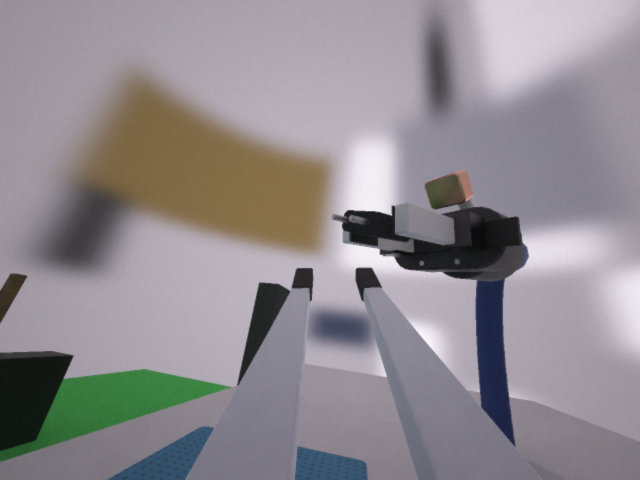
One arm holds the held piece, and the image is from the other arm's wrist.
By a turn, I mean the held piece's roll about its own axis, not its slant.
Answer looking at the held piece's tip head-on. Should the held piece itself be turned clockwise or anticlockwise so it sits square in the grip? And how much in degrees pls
14.8° anticlockwise
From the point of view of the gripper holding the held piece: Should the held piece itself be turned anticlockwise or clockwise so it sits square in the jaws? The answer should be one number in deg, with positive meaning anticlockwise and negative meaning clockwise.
-14.8
